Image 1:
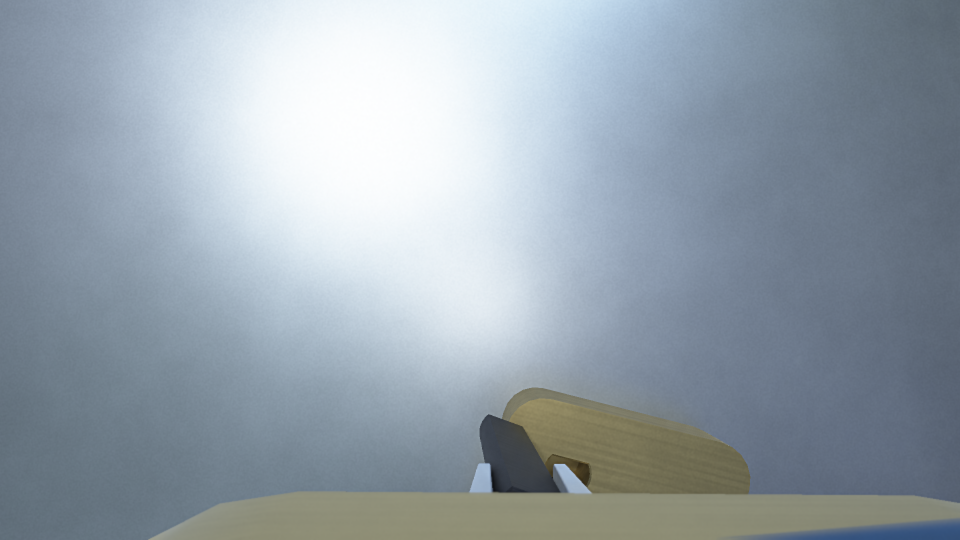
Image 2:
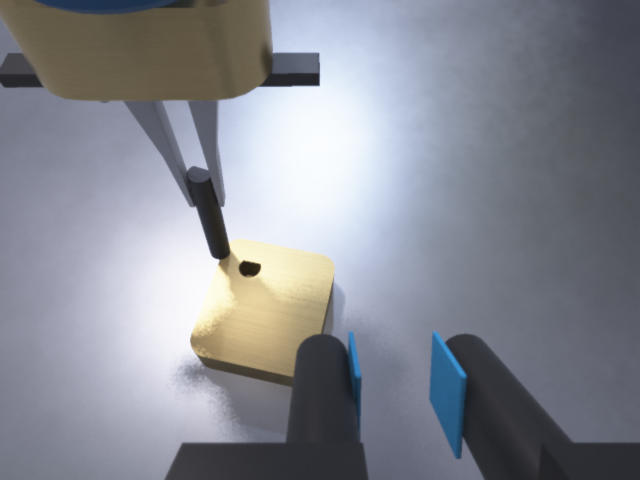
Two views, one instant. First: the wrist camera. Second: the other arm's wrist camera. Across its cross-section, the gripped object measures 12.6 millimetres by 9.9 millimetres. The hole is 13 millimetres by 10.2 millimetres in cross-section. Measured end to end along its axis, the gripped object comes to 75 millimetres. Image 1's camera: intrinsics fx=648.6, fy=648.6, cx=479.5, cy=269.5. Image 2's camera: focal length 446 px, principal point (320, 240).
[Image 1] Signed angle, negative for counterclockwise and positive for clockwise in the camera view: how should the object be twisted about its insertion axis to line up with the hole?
-6°
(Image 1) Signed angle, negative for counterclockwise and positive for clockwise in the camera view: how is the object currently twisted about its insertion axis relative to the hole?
6°
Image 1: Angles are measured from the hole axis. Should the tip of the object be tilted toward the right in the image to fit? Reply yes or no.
yes
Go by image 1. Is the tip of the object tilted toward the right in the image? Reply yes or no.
no
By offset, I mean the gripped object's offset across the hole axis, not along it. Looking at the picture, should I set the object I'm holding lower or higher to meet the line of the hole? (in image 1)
lower
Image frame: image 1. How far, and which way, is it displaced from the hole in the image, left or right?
19 mm left
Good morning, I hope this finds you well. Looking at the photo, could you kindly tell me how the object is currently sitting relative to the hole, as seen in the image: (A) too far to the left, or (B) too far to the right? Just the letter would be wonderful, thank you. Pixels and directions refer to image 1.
A
